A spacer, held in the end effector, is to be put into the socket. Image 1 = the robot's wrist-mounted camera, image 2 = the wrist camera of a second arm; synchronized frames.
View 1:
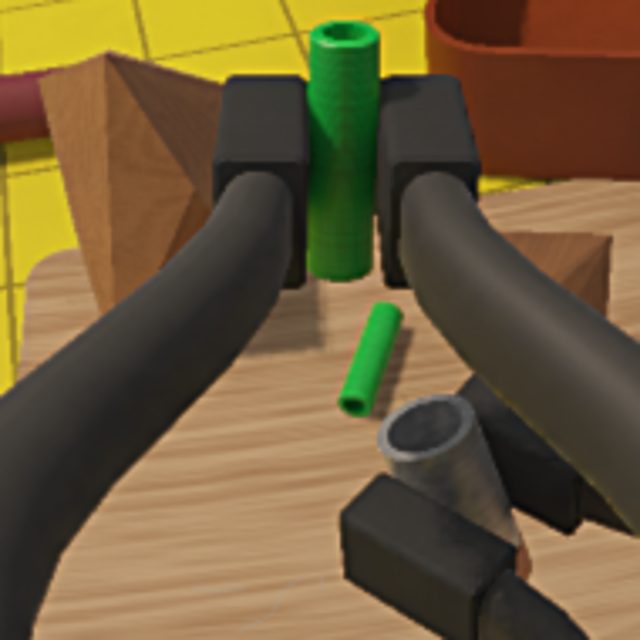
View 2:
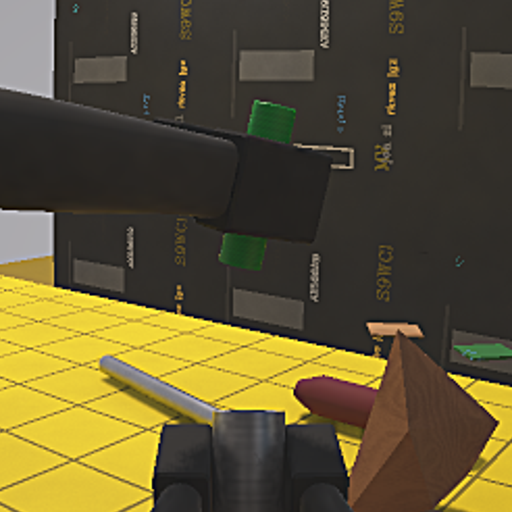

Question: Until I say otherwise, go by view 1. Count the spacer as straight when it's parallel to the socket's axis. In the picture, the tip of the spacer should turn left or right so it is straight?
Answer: right
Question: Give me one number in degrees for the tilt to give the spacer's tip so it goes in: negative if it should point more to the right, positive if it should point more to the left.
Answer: -20°
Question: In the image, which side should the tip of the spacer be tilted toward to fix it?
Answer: Right
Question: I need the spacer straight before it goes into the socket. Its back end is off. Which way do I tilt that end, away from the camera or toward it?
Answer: Away from the camera.
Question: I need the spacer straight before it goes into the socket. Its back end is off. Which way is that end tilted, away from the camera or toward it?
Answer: Toward the camera.
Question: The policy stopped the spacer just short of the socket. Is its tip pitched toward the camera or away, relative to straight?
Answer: Its tip is pitched away from the camera.
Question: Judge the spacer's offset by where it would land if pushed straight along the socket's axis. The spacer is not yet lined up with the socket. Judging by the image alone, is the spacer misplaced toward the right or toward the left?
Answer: Toward the left
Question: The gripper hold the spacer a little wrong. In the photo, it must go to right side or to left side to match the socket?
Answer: Right side
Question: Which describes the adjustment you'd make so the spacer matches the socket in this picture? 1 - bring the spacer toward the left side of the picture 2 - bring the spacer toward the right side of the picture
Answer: 2
